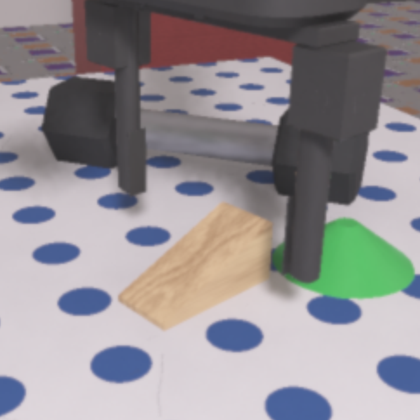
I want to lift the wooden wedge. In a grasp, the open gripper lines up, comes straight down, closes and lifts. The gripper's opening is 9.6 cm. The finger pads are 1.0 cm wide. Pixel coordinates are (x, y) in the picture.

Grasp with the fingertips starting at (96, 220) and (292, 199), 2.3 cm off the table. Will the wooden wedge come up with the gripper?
No.
